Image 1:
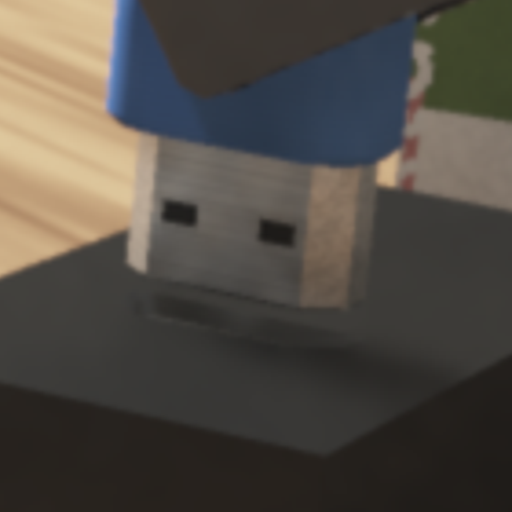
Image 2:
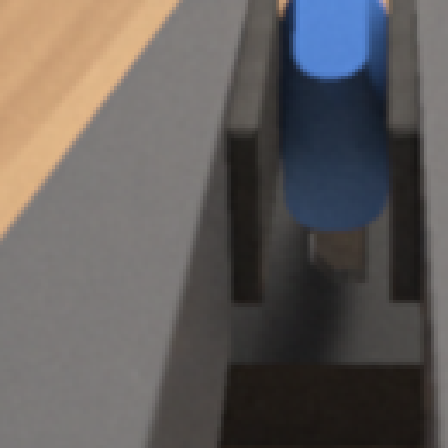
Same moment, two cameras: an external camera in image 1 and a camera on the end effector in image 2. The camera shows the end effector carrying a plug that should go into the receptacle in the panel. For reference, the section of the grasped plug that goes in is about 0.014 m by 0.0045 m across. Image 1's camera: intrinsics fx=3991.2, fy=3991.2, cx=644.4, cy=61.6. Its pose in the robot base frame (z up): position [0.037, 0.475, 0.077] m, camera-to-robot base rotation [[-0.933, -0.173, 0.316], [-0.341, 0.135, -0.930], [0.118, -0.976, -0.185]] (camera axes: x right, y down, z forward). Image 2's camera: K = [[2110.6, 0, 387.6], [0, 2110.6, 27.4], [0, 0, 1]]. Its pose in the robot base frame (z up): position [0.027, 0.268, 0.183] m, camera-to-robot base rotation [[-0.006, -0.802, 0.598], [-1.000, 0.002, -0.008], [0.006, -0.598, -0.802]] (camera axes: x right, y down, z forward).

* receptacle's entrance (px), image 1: (231, 321)
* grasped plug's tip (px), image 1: (238, 287)
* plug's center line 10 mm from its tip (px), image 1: (254, 119)
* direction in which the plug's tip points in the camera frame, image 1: [-0.11, 0.97, 0.19]
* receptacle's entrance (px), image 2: (339, 213)
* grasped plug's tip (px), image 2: (339, 203)
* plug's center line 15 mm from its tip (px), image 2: (335, 110)
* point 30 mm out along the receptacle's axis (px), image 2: (334, 17)
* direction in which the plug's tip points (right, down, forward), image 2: [0.00, 0.60, 0.80]
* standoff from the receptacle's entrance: 2.1 mm
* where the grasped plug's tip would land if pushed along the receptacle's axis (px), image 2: (339, 215)
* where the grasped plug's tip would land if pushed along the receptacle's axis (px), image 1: (234, 322)
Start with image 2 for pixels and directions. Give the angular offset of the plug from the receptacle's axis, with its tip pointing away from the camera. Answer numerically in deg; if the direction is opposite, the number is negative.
-0.1
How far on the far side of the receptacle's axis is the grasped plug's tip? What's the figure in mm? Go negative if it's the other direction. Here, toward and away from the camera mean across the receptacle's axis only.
-0.2
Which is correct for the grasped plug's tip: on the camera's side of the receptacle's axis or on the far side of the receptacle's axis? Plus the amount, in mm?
0.2 mm to the camera's side
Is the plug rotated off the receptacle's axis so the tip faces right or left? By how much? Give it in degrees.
0.6 degrees right
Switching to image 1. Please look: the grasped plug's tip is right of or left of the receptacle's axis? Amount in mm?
0.2 mm right
